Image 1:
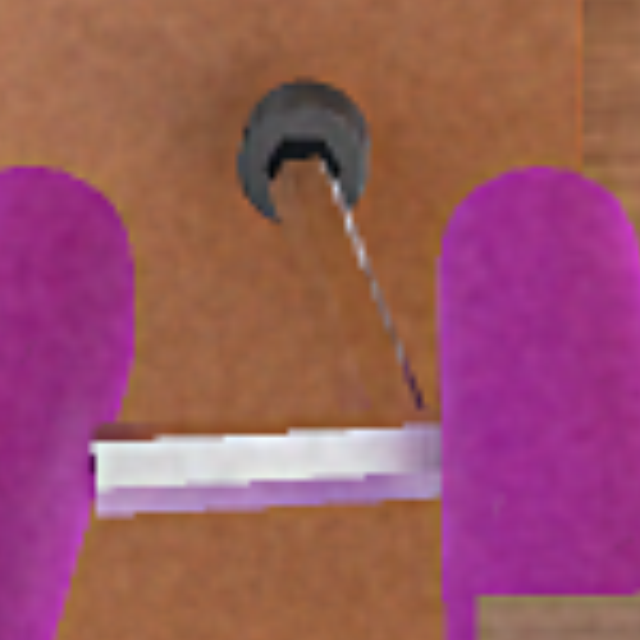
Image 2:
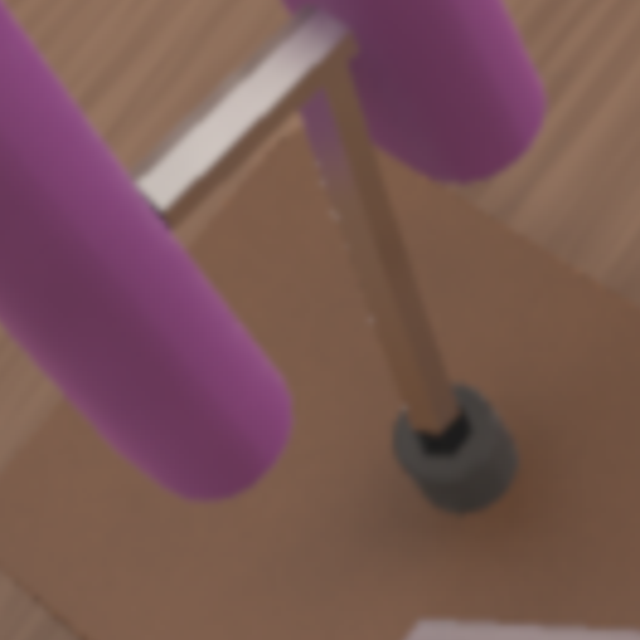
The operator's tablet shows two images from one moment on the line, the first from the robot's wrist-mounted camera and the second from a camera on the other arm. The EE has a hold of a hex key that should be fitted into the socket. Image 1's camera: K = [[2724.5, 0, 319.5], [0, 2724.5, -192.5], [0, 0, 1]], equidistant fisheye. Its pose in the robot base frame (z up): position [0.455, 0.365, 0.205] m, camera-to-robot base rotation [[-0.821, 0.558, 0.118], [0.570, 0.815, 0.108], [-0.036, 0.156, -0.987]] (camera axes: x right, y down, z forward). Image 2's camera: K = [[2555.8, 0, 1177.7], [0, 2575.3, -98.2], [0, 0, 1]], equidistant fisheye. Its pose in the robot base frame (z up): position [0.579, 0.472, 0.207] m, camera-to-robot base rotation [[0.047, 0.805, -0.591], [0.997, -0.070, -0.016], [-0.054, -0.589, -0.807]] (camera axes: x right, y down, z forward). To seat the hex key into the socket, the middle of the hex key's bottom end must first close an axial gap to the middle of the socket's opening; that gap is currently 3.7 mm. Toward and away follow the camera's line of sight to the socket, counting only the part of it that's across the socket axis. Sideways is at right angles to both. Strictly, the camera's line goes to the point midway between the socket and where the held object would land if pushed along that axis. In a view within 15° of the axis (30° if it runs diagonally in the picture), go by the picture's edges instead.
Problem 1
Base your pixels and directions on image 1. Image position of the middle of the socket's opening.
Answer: (302, 168)
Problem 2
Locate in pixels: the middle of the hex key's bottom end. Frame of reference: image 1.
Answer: (302, 186)
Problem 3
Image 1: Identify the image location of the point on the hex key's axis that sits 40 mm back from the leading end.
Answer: (383, 412)
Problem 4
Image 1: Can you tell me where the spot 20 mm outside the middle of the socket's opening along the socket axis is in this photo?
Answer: (289, 259)
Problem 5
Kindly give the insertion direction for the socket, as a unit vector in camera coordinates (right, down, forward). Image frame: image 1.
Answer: [0.04, -0.16, 0.99]
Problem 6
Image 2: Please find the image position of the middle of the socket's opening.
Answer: (442, 430)
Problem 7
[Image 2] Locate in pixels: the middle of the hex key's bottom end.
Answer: (432, 410)
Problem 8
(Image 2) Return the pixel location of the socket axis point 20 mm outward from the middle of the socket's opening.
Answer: (365, 319)
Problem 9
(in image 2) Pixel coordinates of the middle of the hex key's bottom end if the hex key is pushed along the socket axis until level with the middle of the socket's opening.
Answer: (445, 430)
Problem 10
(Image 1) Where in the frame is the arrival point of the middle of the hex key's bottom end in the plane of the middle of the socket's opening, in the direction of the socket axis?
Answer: (305, 170)
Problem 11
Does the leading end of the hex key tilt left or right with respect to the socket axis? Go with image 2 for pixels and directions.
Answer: Left
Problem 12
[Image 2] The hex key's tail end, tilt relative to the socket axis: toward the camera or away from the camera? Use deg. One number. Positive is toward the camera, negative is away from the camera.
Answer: -1.5
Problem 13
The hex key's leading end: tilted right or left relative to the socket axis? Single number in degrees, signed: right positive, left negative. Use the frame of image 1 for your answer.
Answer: -8.8
